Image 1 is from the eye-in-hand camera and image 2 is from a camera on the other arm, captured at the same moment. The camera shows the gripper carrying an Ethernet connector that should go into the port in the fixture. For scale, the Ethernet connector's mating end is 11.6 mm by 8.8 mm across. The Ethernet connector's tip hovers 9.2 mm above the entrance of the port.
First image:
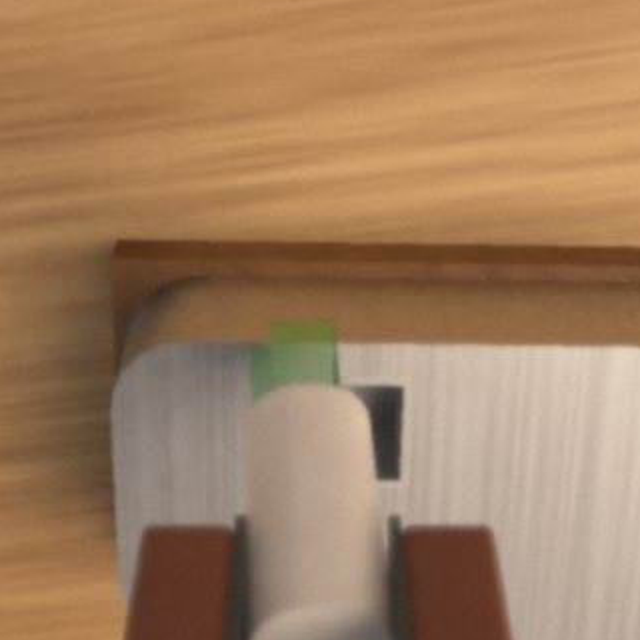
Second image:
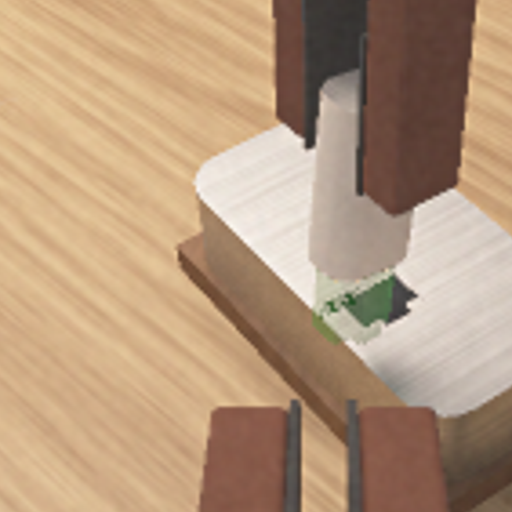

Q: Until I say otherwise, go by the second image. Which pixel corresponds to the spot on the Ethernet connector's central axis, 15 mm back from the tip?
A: [357, 255]
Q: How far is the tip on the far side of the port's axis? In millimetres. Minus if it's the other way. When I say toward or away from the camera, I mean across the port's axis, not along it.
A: -14
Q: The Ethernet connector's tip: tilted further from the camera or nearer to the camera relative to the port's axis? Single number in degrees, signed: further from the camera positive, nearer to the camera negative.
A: -8
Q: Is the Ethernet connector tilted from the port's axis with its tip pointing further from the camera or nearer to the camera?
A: nearer
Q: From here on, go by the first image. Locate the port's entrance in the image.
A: [370, 433]
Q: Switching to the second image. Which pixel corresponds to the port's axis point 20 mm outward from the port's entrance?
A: [379, 222]
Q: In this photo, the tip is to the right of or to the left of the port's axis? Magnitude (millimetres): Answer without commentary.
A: left, 5 mm
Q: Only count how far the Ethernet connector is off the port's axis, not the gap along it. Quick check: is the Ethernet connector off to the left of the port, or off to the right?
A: It's off to the left.
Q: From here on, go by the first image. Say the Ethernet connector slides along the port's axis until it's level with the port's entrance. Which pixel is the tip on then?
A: [303, 332]
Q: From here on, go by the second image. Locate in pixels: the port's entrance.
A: [380, 300]
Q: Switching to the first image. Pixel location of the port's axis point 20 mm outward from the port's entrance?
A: [376, 519]
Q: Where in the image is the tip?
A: [302, 366]
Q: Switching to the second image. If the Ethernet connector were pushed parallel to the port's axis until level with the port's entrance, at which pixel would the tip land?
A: [350, 358]
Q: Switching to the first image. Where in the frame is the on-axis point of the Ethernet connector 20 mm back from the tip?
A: [309, 481]
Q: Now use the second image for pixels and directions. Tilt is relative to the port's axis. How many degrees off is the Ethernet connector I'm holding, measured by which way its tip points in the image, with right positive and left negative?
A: -6°
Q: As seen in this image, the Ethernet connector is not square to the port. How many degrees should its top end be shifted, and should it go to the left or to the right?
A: 6 degrees, to the left
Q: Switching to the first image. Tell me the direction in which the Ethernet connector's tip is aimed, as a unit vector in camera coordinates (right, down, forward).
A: [-0.04, -0.59, 0.81]
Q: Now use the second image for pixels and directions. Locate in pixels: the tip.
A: [349, 323]
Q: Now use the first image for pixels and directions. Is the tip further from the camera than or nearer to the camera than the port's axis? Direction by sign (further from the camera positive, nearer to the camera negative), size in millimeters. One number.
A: -13
